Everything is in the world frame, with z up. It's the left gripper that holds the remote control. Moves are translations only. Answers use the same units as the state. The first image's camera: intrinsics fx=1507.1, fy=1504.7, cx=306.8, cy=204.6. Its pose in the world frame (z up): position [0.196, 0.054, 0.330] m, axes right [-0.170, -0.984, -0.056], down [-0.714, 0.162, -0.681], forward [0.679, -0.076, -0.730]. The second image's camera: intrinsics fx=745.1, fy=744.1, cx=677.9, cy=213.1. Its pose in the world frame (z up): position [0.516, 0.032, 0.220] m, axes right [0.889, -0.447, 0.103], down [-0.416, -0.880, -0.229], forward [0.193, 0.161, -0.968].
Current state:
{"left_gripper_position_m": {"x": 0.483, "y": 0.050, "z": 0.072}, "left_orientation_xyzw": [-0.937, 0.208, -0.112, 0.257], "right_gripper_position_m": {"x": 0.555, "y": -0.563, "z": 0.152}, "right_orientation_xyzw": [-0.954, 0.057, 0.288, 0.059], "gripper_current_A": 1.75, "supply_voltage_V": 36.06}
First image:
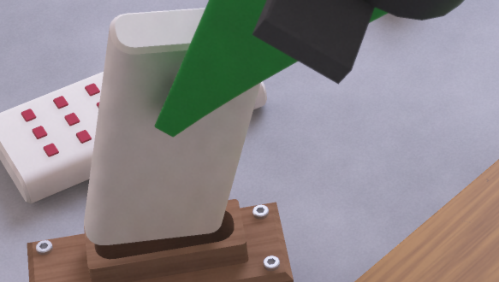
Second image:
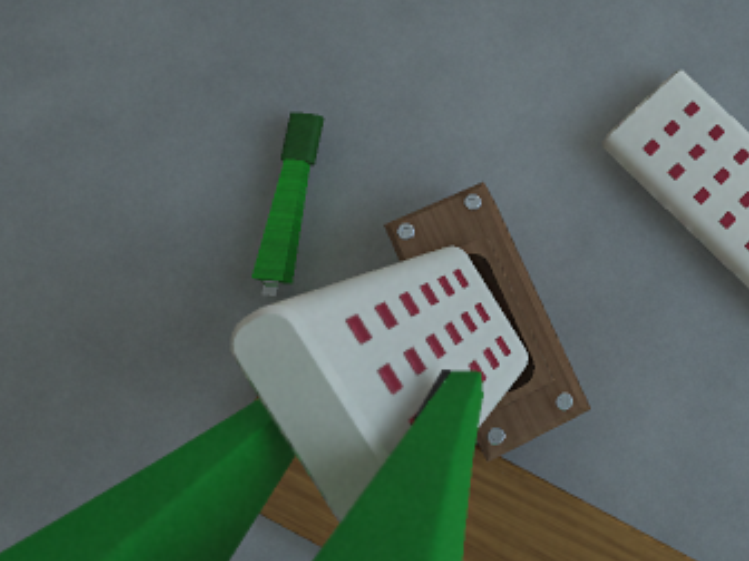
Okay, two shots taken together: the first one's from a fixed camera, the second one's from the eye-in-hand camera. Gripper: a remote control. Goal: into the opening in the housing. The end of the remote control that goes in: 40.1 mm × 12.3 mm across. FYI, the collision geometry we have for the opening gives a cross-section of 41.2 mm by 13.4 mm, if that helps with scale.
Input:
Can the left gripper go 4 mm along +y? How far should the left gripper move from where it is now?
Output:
{"x": 0.000, "y": 0.004, "z": 0.000}
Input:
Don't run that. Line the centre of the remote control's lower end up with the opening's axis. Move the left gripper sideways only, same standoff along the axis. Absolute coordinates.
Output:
{"x": 0.484, "y": 0.047, "z": 0.072}
